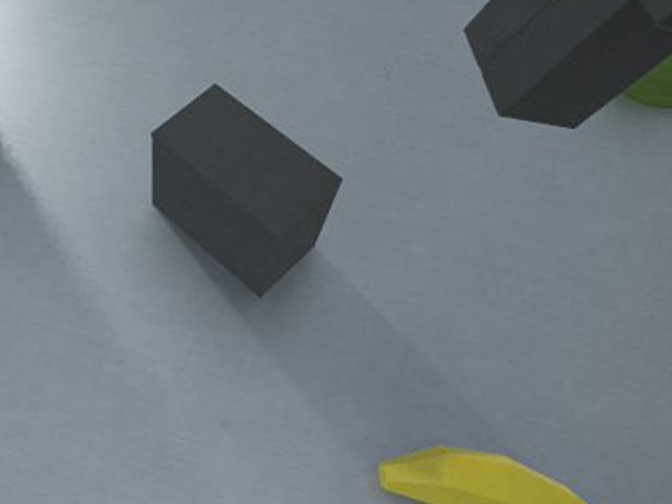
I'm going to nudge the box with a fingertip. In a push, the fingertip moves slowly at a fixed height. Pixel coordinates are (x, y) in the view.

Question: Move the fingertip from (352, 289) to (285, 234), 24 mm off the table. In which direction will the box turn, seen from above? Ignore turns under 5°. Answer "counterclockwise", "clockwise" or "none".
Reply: none
